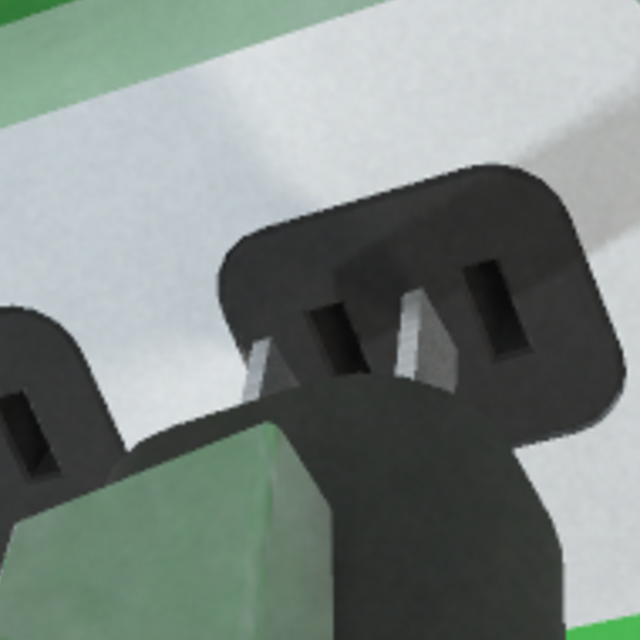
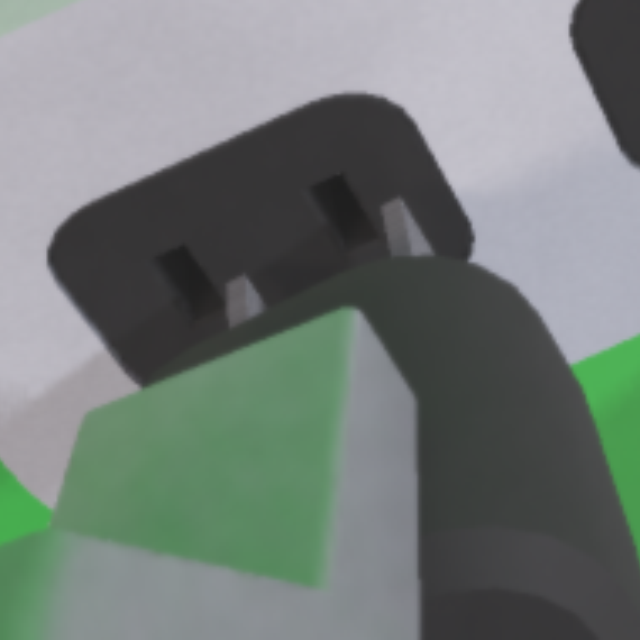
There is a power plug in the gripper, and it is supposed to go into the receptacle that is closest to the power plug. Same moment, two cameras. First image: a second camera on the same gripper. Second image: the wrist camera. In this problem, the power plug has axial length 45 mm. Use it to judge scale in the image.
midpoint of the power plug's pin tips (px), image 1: [354, 343]
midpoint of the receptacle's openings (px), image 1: [417, 330]
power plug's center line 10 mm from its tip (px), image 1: [342, 436]
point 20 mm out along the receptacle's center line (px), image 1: [376, 476]
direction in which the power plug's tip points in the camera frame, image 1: [0.11, -0.45, 0.89]
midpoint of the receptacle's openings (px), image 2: [266, 252]
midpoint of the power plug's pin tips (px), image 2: [332, 268]
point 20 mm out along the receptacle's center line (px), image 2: [311, 473]
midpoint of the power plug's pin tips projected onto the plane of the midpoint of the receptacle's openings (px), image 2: [325, 242]
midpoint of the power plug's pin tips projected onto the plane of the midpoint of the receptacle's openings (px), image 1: [360, 326]
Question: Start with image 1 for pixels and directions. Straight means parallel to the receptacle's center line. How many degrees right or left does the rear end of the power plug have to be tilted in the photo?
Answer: 7.5° left.
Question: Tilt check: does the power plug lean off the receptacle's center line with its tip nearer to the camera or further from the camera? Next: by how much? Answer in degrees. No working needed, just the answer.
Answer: 9.5° nearer
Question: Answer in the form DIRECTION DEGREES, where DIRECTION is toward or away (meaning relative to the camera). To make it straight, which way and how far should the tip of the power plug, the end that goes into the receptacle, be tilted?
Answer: away 9.5
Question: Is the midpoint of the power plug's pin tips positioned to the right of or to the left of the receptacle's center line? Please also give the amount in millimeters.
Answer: 4.3 mm left
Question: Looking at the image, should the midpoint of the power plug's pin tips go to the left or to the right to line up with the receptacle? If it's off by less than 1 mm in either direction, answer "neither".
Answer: right
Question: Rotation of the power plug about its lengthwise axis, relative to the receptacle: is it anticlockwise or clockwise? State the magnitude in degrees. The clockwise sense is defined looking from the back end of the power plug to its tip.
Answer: 2.8° anticlockwise
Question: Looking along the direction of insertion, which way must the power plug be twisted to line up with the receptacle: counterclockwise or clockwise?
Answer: clockwise
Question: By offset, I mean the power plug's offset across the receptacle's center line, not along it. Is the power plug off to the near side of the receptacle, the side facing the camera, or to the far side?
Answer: far
